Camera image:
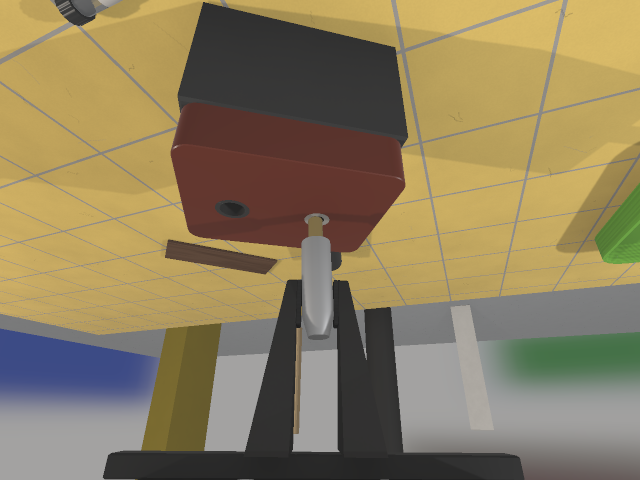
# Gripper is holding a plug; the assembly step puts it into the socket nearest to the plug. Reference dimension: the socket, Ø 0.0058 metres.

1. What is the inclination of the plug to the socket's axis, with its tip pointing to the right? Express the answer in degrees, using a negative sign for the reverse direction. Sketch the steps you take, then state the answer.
Tip at (315, 218)
30 mm back along its center line: (317, 290)
If it were straight, that would be at (314, 292)
The difference has a component of 3.2 px to the right
At about 2.87 px/mm, that's 3.2 / 2.87 = 1.1 mm
Its tail end leans asin(1.1 / 30) = 2° that way, so its tip points to the left
So: -2
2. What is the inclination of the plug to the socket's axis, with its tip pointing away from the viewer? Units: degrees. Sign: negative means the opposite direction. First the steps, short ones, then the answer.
If it were straight, the plug would be seen about 60° from end-on
It's seen about 56° from end-on
Its tail end leans 60 - 56 = 4° toward the viewer, so its tip points away from the viewer
So: 4
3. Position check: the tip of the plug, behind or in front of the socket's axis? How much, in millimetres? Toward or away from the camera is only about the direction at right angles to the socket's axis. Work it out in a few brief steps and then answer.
Tip at (315, 218), socket at (316, 219)
Gap along the axis ≈ 1.5 mm
Pushed straight in, it lands at (315, 215)
Its miss has a component of 4.3 px toward the viewer
Scale that way ≈ 1.29 px/mm
Offset = 4.3 / 1.29 = 3.3 mm
So: 3.3 mm in front
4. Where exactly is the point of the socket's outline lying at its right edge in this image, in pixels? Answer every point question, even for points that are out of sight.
(324, 219)
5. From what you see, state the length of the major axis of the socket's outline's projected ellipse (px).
14
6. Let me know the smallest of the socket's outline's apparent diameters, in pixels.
7
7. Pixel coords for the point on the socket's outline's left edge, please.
(309, 219)
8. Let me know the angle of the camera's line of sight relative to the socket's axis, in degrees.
60
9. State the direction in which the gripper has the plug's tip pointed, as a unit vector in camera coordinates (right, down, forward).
[-0.03, -0.86, 0.51]
